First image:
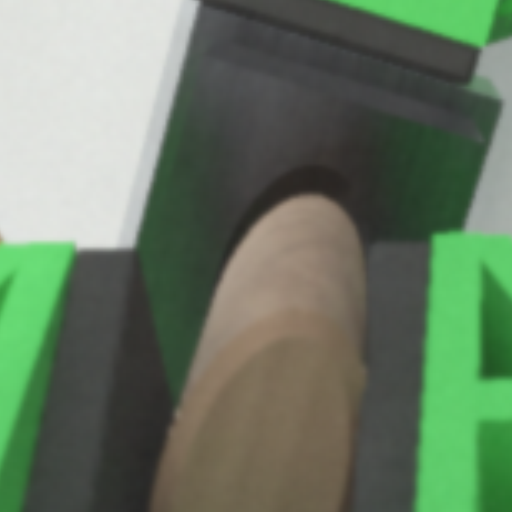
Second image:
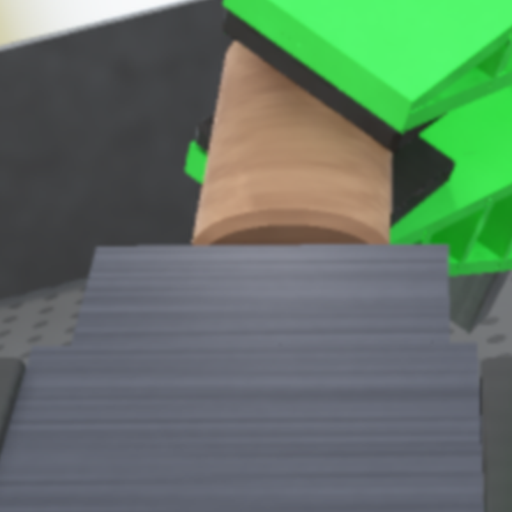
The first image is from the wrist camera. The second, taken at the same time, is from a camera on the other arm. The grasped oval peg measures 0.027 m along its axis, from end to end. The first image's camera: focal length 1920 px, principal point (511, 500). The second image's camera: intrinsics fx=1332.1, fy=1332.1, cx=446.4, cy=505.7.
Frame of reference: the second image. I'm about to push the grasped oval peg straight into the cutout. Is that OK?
Yes. It's lined up and straight, so slide it straight in.
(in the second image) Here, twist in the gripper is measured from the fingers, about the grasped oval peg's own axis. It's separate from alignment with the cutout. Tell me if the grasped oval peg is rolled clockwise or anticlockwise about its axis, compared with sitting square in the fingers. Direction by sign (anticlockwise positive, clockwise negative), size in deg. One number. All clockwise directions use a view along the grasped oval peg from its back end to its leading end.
-18.9
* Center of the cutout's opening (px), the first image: (287, 298)
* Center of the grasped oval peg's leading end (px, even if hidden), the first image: (283, 331)
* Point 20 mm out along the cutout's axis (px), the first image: (273, 394)
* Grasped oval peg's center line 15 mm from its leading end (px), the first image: (271, 411)
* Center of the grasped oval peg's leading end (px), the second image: (290, 257)
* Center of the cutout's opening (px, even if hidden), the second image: (283, 337)
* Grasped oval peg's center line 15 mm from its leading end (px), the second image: (302, 137)
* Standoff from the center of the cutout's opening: 8.5 mm
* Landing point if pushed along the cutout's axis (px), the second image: (281, 337)
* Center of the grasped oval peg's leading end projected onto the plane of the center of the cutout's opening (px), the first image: (288, 295)
